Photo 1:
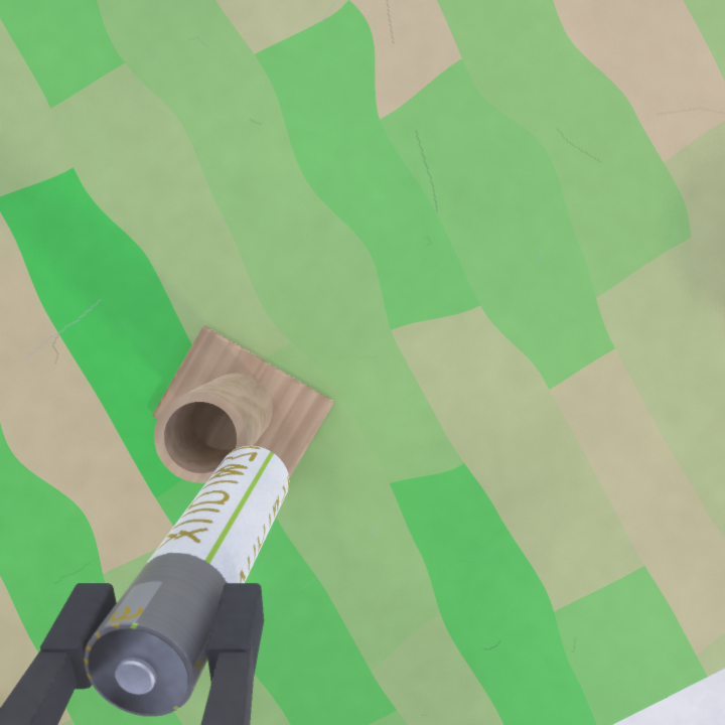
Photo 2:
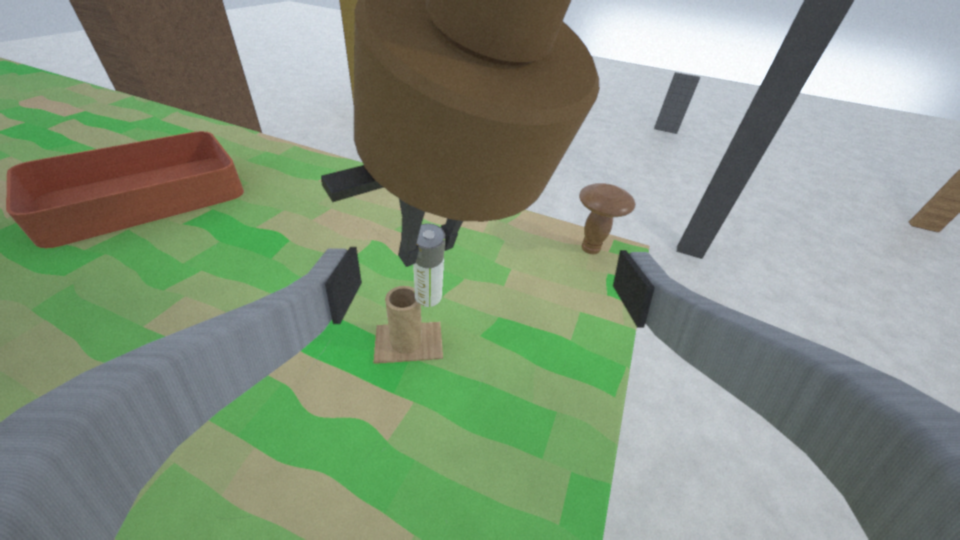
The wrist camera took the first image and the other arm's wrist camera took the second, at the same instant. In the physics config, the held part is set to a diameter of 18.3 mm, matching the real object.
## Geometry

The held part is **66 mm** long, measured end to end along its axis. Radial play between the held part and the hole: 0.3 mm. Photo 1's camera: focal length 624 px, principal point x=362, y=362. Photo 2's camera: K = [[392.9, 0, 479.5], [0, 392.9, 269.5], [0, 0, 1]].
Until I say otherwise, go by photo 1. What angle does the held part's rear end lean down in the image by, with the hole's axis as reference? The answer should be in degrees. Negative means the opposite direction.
12
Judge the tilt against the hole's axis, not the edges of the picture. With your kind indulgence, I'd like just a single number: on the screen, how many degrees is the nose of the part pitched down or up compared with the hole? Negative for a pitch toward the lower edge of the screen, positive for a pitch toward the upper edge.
+12°
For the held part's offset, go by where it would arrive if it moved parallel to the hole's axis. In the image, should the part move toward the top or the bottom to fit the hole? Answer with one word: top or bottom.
top
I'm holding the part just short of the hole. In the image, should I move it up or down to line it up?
up
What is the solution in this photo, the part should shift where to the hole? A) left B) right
A
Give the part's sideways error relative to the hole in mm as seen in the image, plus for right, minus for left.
+14 mm
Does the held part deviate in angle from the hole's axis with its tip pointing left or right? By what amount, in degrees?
Right, 7°
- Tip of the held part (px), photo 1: x=254, y=477
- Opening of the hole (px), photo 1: x=200, y=437
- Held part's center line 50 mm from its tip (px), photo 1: x=176, y=608
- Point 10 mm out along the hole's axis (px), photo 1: x=189, y=446
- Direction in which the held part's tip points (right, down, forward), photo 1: [0.12, -0.30, 0.95]
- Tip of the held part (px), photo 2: x=428, y=295
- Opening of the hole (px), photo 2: x=402, y=297
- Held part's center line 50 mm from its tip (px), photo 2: x=428, y=251
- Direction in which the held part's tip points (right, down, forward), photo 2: [-0.11, 0.56, 0.82]
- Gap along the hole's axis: 2 mm
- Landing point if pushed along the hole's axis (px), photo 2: x=428, y=297
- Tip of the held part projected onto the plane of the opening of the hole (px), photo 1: x=256, y=475
